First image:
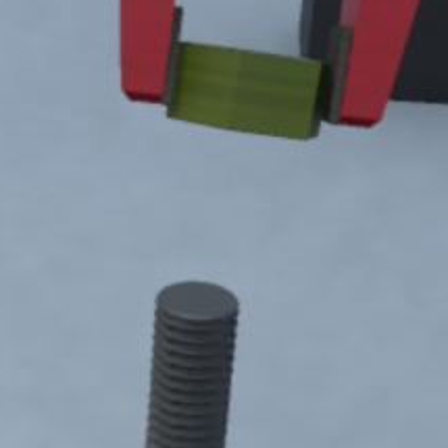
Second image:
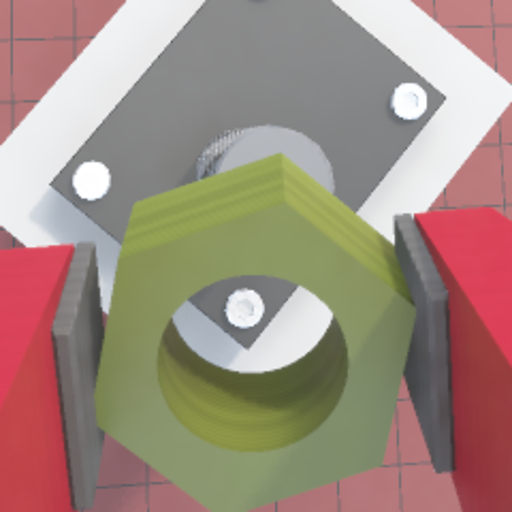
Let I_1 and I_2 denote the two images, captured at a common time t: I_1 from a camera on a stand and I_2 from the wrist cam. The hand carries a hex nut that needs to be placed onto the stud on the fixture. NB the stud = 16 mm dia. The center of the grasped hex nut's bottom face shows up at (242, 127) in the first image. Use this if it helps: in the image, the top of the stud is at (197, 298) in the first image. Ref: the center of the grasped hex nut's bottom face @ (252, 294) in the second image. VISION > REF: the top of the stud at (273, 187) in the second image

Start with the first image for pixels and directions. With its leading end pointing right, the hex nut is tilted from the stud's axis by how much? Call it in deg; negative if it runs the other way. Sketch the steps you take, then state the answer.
Leading end at (242, 127)
10 mm back along its center line: (252, 72)
If it were straight, that would be at (247, 74)
The difference has a component of 4.5 px right
At about 5.64 px/mm, that's 4.5 / 5.64 = 0.8 mm
Its tail end leans asin(0.8 / 10) = 5° that way, so its leading end points left
Answer: -5

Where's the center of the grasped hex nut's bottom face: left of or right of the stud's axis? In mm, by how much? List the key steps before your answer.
Leading end at (242, 127), stud at (197, 298)
Gap along the axis ≈ 30.8 mm
Pushed straight on, it lands at (228, 280)
Its miss has a component of 28.5 px right
Scale that way ≈ 5.37 px/mm
Offset = 28.5 / 5.37 = 5.3 mm
Answer: 5.3 mm right

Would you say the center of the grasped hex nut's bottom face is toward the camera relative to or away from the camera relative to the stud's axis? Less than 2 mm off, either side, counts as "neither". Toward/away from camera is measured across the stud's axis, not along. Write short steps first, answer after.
Leading end at (242, 127), stud at (197, 298)
Gap along the axis ≈ 30.8 mm
Pushed straight on, it lands at (228, 280)
Its miss has a component of 20.6 px away from the camera
Scale that way ≈ 2.33 px/mm
Offset = 20.6 / 2.33 = 8.8 mm
Answer: away

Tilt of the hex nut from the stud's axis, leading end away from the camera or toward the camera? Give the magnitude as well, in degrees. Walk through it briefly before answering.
If it were straight, the hex nut would be seen about 69° from end-on
It's seen about 87° from end-on
Its tail end leans 87 - 69 = 18° away from the camera, so its leading end points toward the camera
Answer: 18° toward
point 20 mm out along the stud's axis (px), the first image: (206, 199)
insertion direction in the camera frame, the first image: [-0.03, 0.87, 0.49]
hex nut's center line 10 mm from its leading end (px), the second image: (252, 344)
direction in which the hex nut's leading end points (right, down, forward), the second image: [-0.03, -0.17, 0.98]
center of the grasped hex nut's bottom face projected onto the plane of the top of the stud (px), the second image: (232, 260)
